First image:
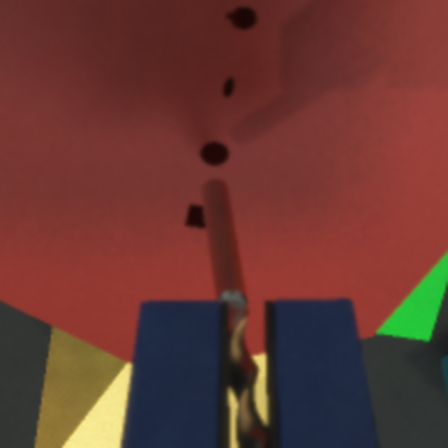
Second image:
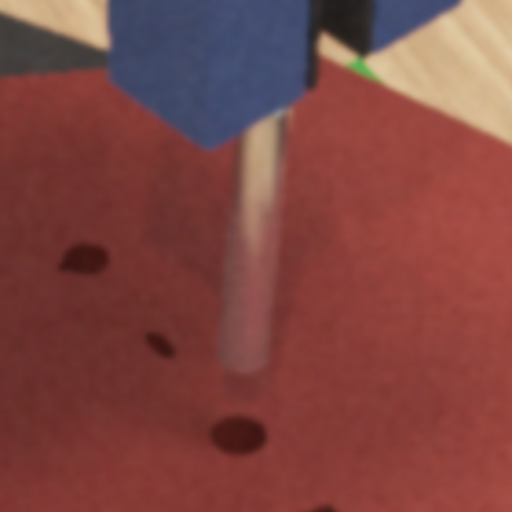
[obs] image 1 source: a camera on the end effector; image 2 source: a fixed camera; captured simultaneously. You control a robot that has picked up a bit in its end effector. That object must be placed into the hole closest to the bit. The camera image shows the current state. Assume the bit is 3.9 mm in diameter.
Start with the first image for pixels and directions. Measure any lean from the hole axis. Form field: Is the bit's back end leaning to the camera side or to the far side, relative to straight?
The back end leans 3° to the camera side.
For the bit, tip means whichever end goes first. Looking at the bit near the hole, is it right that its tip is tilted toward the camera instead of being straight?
No
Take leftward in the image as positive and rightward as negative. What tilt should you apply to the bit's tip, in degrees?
-6°
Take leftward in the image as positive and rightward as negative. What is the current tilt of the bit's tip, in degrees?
6°
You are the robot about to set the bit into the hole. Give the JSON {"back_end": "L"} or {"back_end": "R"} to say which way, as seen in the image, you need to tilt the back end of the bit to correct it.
{"back_end": "L"}
